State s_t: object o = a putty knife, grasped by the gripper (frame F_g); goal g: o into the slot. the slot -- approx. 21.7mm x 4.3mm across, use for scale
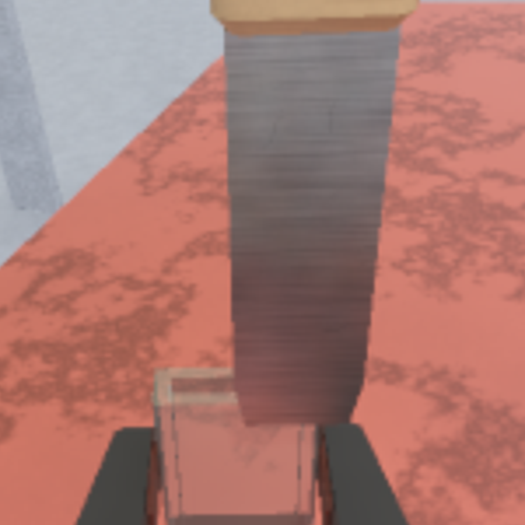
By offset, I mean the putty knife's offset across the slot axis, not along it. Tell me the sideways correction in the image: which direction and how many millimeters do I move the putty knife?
Left, 9.5 mm
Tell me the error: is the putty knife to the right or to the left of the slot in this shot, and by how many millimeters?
To the right, 9.5 millimeters
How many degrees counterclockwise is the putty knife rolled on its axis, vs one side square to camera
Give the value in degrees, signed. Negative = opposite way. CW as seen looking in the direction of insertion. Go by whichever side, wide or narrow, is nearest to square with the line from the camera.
+5
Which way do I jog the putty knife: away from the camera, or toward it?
away
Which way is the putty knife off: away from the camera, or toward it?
toward
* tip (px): [296, 423]
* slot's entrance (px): [236, 384]
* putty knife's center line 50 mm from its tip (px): [309, 84]
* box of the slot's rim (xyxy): [170, 375, 304, 394]
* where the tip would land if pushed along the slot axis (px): [296, 424]
